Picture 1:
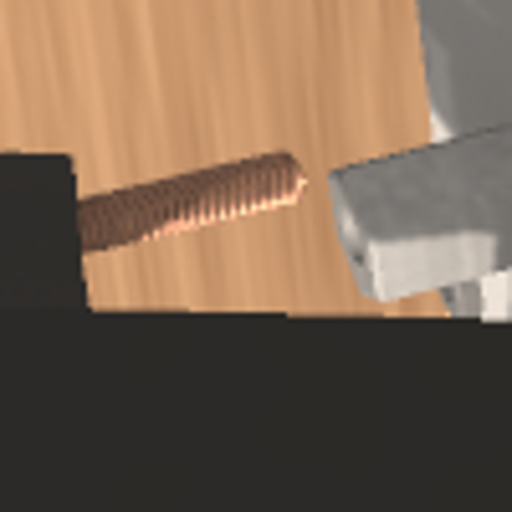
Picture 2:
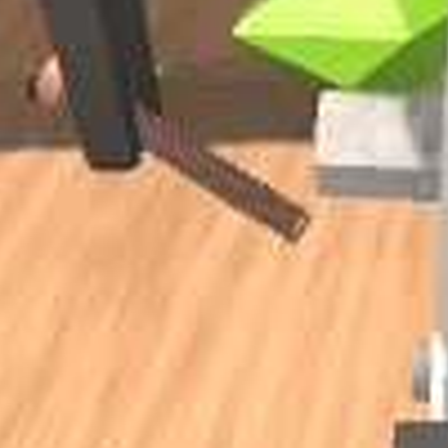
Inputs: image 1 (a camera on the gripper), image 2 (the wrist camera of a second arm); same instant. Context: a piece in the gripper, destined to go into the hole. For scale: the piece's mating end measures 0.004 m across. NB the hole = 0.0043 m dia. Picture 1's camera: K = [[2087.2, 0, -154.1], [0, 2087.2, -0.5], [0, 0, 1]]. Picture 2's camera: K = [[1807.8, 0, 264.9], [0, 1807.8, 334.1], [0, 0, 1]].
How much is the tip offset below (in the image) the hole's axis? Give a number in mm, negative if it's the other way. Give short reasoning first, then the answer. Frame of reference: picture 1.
Tip at (288, 176), hole at (351, 236)
Gap along the axis ≈ 1.6 mm
Pushed straight in, it lands at (309, 171)
Its miss has a component of 73.1 px toward the top of the picture
Scale that way ≈ 14.5 px/mm
Offset = 73.1 / 14.5 = 5.0 mm
Answer: -5.0
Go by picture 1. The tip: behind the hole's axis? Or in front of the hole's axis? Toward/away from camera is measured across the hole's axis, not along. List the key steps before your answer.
Picture 1: tip at (288, 176), hole at (351, 236)
Picture 2: tip at (302, 229), hole at (319, 142)
Let g be the gap along the axis, d the offset away from picture 1's camera, and s the offset downward in picture 1
s ≈ -5.0 mm
In picture 1 it looks 3.1 mm out along the axis: 0.98 g + 0.2 d = 3.1
In picture 2 it looks 8.6 mm across the axis (down is positive): 0.98 d - 0.19 s = 8.6
Solving: g = 1.6 mm, d = 7.8 mm
Answer: behind
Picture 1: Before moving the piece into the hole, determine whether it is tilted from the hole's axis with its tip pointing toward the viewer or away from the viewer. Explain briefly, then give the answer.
If it were straight, the piece would be seen about 80° from end-on
It's seen about 50° from end-on
Its back end leans 80 - 50 = 30° toward the viewer, so its tip points away from the viewer
Answer: away
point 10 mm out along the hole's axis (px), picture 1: (208, 273)
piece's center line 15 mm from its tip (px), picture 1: (121, 217)
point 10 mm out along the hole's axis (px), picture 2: (217, 138)
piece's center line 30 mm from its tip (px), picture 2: (56, 73)
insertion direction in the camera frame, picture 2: [0.99, 0.05, -0.11]
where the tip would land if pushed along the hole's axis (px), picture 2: (318, 229)
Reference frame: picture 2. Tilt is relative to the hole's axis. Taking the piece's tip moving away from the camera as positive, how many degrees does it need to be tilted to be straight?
6°
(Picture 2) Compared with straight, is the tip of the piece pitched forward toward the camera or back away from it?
The tip is pitched forward toward the camera.
